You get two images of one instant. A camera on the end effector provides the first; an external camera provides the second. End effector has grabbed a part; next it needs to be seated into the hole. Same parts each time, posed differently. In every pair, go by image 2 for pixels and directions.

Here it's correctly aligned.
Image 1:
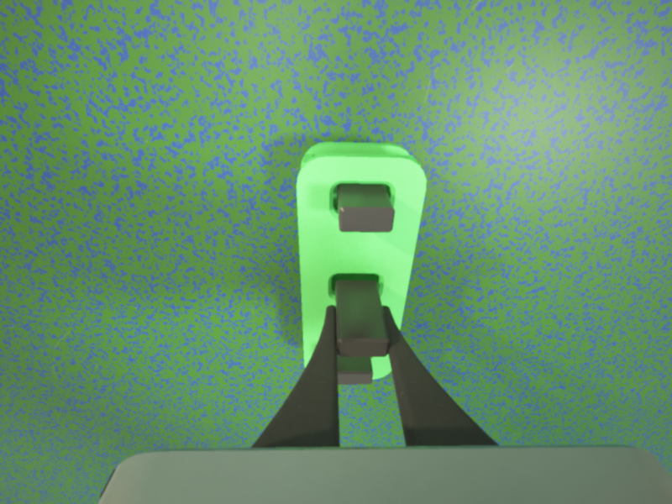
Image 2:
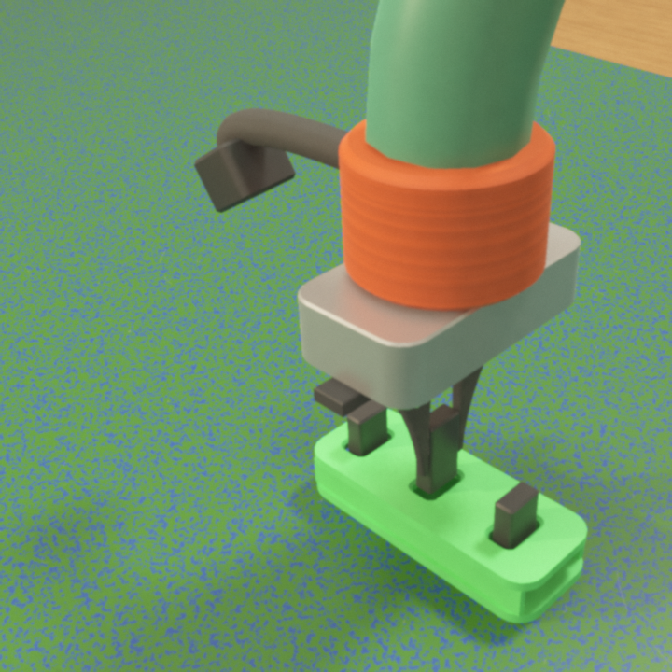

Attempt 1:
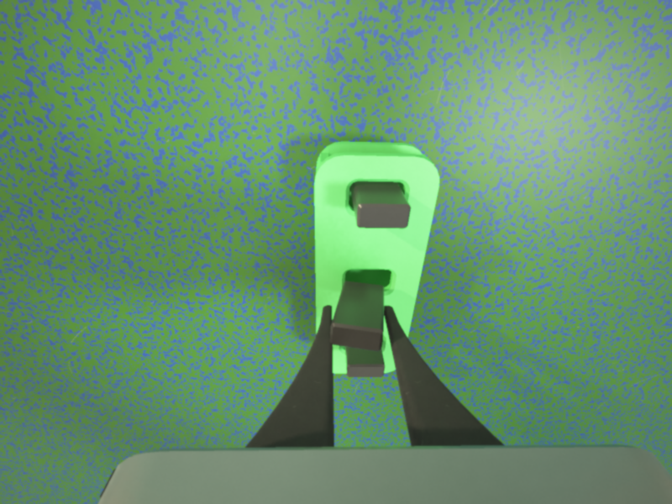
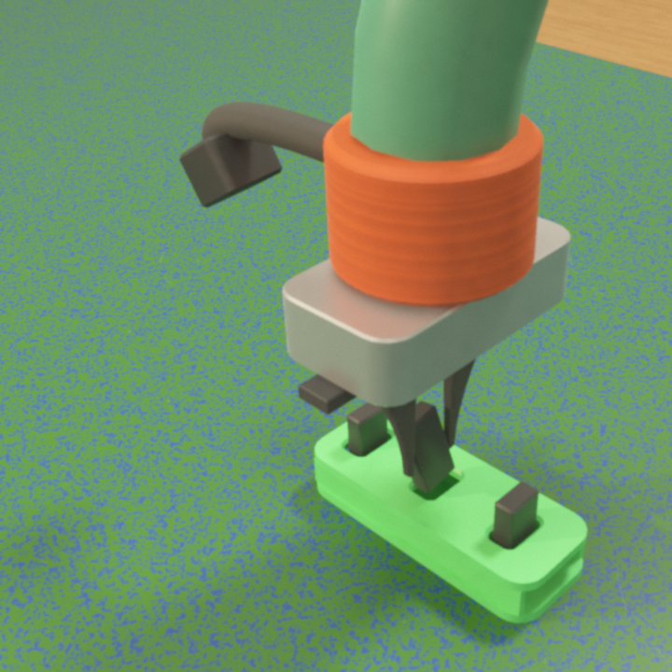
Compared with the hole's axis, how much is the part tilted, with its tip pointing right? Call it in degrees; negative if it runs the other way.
15
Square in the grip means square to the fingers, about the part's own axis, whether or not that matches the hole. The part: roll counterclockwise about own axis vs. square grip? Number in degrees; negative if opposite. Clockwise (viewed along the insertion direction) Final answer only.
-2
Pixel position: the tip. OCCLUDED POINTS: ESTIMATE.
(435, 477)
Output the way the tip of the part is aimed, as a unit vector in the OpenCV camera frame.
[0.31, 0.80, 0.51]
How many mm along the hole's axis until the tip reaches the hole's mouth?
4.4 mm

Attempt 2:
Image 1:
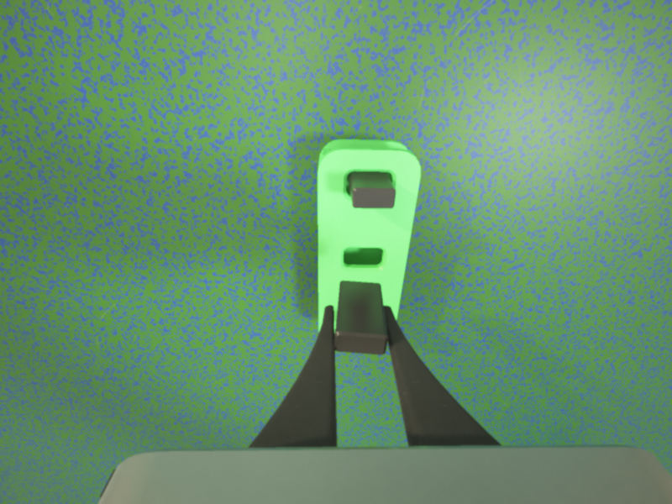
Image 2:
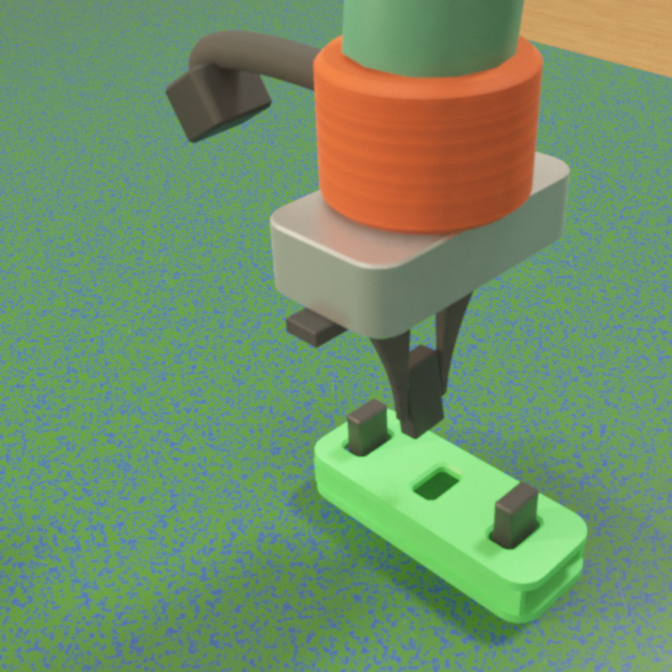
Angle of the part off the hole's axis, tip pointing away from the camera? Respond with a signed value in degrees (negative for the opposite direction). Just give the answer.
1
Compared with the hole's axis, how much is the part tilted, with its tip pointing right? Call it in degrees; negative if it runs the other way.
6
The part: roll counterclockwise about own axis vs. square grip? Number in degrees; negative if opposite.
-1
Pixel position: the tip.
(422, 426)
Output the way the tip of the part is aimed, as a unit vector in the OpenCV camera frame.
[0.16, 0.83, 0.54]
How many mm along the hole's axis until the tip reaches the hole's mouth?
29.6 mm

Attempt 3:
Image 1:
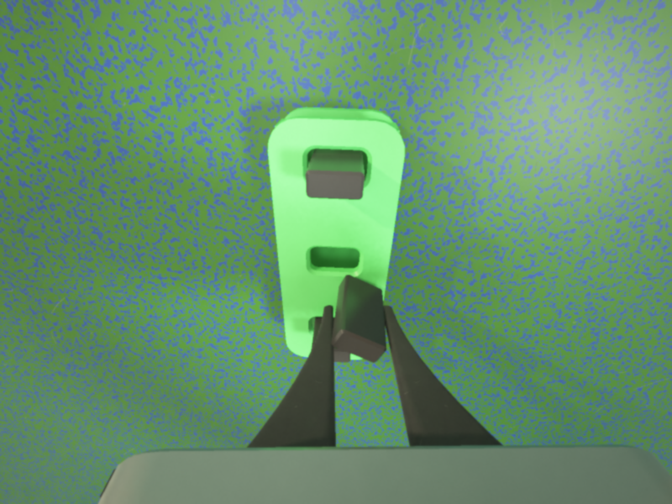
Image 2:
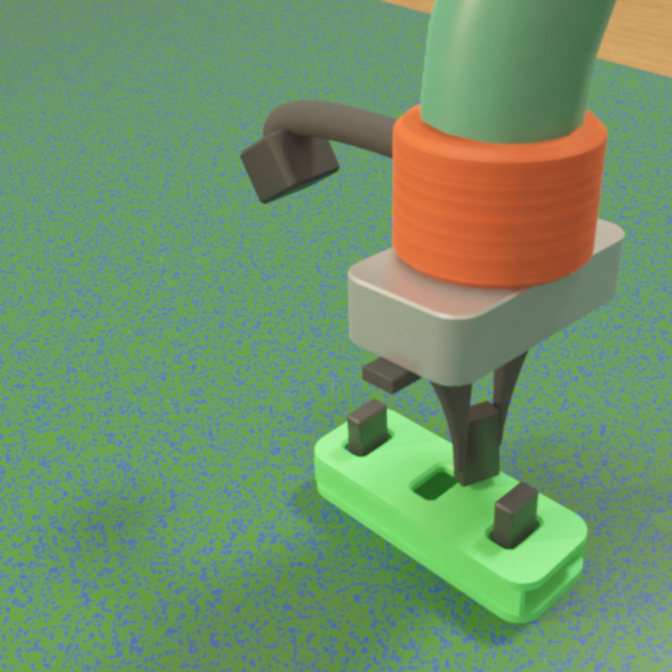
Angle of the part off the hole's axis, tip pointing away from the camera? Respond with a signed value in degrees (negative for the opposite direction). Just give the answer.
0
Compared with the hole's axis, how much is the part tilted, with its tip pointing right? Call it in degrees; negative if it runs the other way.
4
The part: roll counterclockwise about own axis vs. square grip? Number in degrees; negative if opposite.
-24
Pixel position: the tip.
(476, 476)
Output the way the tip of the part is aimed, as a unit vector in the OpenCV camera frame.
[0.12, 0.84, 0.53]
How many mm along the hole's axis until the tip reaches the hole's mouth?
2.1 mm

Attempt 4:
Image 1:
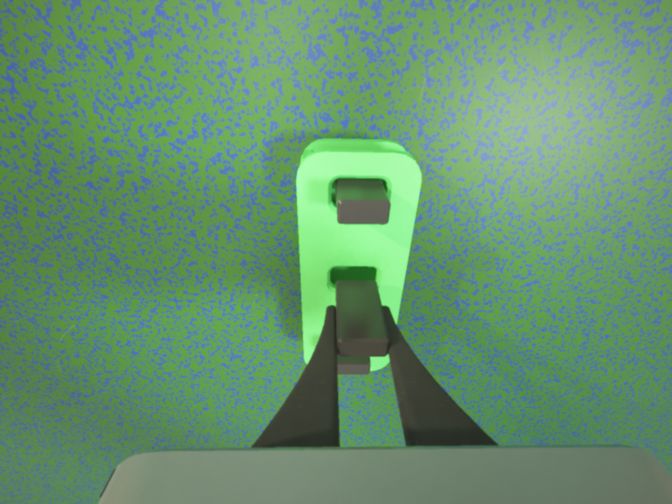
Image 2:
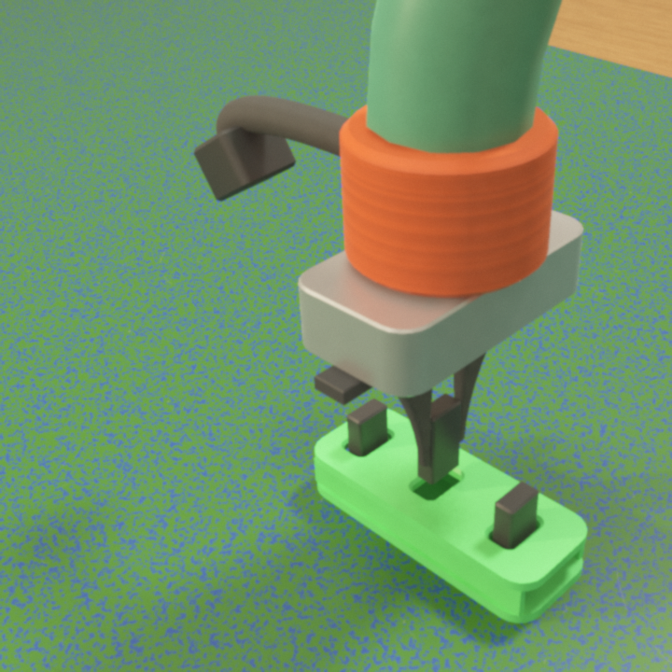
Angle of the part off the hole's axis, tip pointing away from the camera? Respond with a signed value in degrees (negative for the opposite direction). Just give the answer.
0
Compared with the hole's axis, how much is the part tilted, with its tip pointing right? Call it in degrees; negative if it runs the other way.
0
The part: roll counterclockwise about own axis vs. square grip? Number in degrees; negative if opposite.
0
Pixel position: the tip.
(438, 471)
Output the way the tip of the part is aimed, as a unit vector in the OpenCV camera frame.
[0.05, 0.84, 0.55]
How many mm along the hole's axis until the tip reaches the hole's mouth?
5.2 mm

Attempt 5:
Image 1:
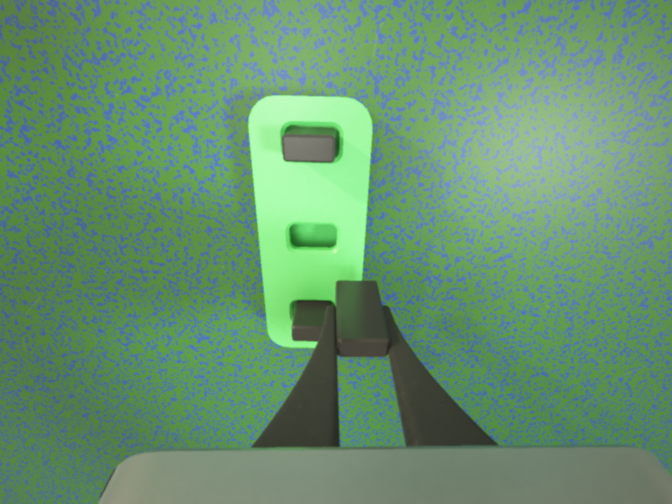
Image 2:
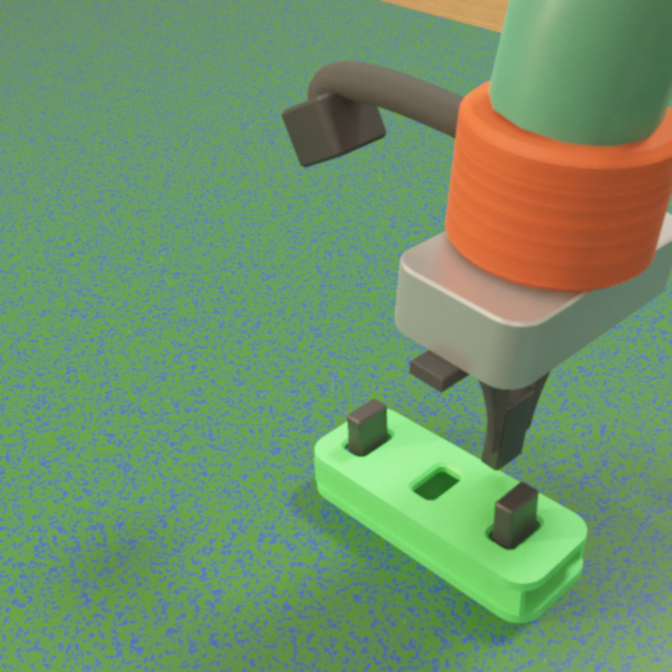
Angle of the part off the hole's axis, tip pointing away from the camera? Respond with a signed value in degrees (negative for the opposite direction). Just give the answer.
2
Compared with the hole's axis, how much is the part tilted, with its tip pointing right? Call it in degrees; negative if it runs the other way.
-5
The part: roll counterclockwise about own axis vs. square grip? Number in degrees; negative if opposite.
0
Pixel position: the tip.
(500, 457)
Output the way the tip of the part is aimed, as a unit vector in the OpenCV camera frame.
[-0.03, 0.81, 0.59]
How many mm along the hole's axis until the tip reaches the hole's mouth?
10.8 mm
